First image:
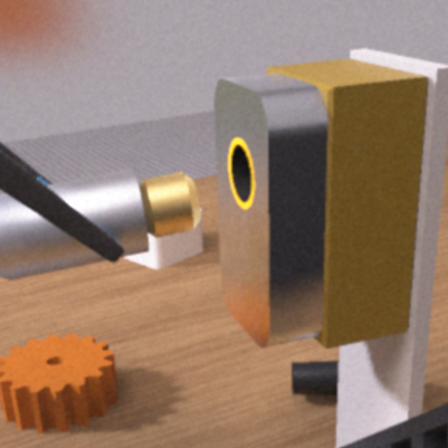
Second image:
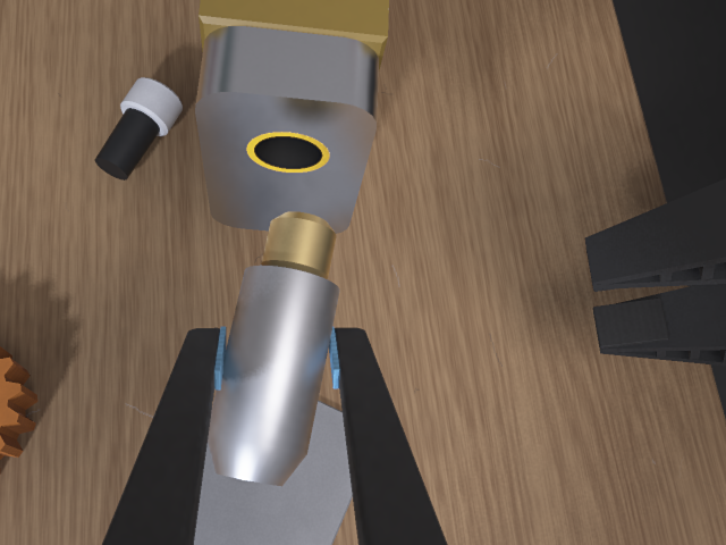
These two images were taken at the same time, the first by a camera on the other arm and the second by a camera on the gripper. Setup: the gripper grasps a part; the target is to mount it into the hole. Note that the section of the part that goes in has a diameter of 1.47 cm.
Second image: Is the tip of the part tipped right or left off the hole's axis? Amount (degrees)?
7.7° right
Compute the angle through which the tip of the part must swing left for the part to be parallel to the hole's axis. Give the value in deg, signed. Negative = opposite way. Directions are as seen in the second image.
7.7
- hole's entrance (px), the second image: (288, 153)
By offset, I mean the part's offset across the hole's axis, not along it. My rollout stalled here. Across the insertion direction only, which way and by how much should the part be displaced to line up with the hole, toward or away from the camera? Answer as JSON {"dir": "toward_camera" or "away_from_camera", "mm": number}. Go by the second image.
{"dir": "toward_camera", "mm": 3.6}
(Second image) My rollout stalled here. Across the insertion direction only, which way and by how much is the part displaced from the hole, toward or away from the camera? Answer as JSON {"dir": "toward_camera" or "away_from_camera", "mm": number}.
{"dir": "away_from_camera", "mm": 3.6}
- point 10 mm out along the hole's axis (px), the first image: (204, 178)
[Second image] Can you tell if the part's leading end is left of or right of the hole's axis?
right
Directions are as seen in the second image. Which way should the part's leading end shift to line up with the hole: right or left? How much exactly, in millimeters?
4.9 mm left
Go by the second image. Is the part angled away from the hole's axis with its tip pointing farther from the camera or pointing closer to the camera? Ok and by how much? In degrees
5.5° closer
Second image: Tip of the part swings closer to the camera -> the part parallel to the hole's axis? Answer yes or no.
no
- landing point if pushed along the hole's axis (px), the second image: (309, 162)
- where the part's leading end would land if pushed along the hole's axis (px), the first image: (248, 191)
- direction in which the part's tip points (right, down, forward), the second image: [0.18, -0.95, 0.27]
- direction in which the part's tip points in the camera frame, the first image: [0.97, -0.21, 0.11]
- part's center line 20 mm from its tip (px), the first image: (117, 215)
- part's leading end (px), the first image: (195, 199)
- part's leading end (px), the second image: (305, 220)
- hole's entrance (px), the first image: (241, 173)
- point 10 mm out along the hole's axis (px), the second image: (284, 194)
